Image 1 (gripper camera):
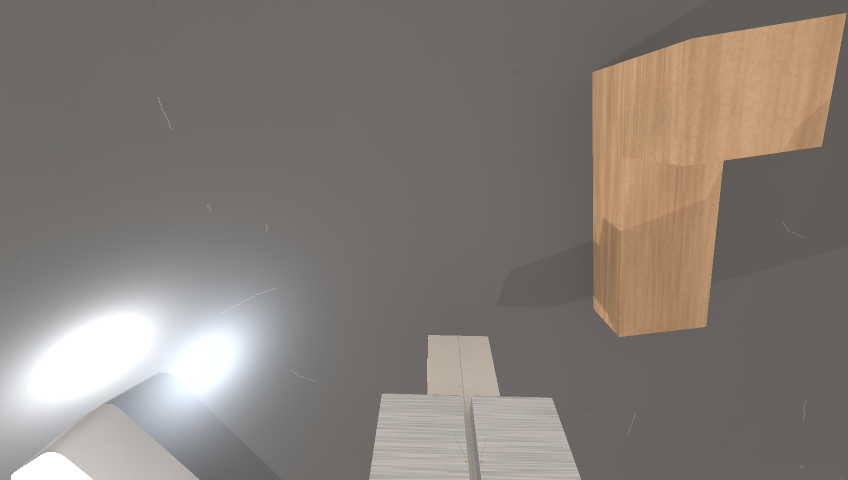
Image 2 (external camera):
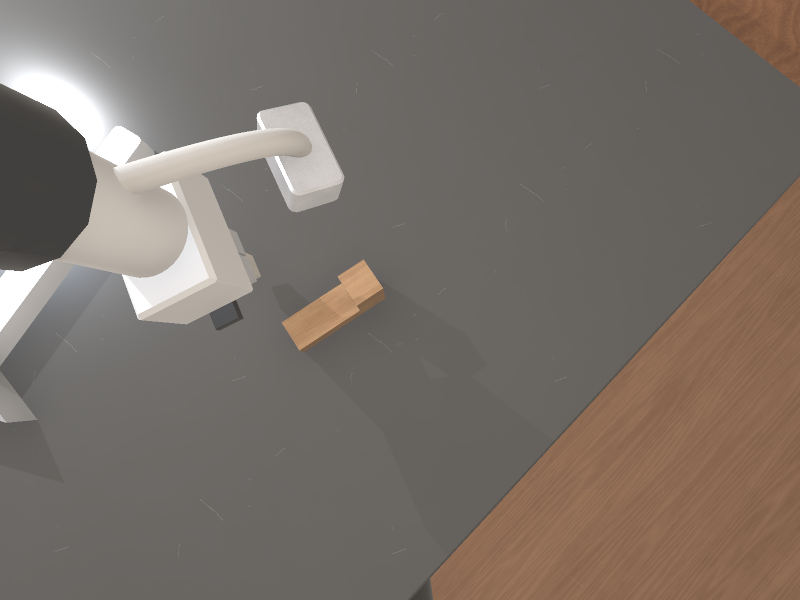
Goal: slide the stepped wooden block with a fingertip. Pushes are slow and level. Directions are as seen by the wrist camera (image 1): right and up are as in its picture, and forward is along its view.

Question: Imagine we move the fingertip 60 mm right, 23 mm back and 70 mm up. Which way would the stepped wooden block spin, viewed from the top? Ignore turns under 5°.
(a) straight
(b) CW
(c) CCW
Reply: b
